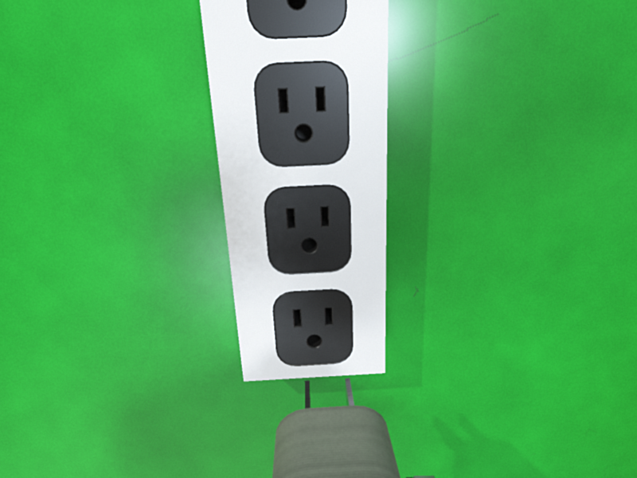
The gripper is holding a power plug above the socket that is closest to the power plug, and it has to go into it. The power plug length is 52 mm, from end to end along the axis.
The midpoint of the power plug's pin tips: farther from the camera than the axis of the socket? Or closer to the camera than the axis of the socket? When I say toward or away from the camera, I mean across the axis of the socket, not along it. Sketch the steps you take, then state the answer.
Tip at (328, 400), socket at (313, 328)
Gap along the axis ≈ 37.4 mm
Pushed straight in, it lands at (322, 338)
Its miss has a component of 9.8 px farther from the camera
Scale that way ≈ 2.16 px/mm
Offset = 9.8 / 2.16 = 4.5 mm
=> farther
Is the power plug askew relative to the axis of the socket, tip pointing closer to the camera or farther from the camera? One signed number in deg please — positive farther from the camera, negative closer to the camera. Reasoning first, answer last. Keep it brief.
Tip at (328, 400)
20 mm back along its center line: (332, 450)
If it were straight, that would be at (332, 449)
The difference has a component of 1.3 px farther from the camera
At about 2.89 px/mm, that's 1.3 / 2.89 = 0.4 mm
Its back end leans asin(0.4 / 20) = 1° that way, so its tip points closer to the camera
=> -1
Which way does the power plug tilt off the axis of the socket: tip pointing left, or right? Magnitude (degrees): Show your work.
Tip at (328, 400)
20 mm back along its center line: (332, 450)
If it were straight, that would be at (332, 449)
The difference has a component of 0.2 px left
At about 3.63 px/mm, that's 0.2 / 3.63 = 0.1 mm
Its back end leans asin(0.1 / 20) = 0° that way
=> 0°
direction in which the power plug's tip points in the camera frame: [-0.04, -0.32, 0.95]
